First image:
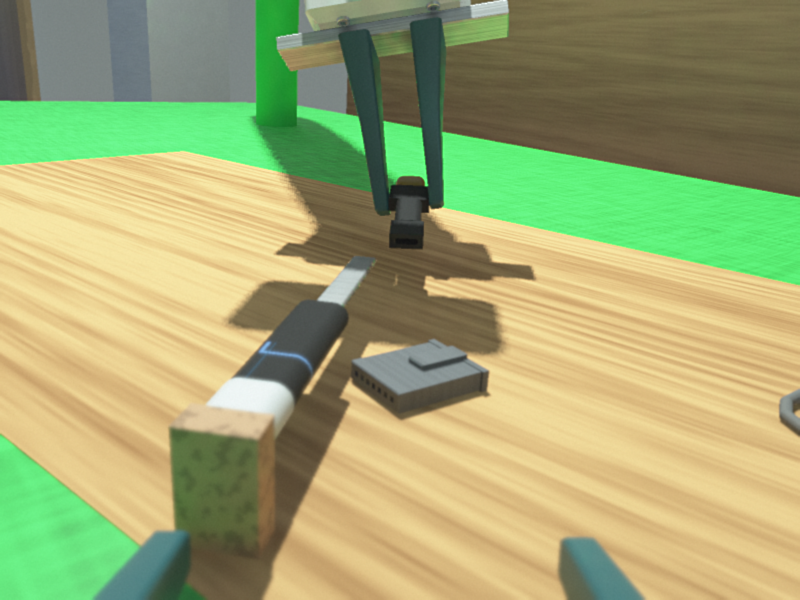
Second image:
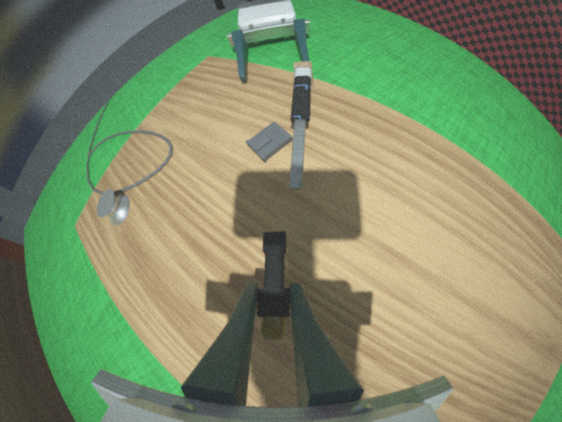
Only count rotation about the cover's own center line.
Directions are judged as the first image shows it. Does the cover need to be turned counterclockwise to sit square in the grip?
Yes

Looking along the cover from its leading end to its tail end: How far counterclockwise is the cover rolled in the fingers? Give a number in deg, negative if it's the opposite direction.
-11

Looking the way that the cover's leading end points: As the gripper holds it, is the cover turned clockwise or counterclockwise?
Counterclockwise

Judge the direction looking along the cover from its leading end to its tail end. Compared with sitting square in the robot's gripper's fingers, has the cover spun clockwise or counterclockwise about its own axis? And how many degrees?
Clockwise, 11 degrees

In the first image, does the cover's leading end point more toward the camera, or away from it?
Toward

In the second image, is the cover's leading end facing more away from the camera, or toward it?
Away
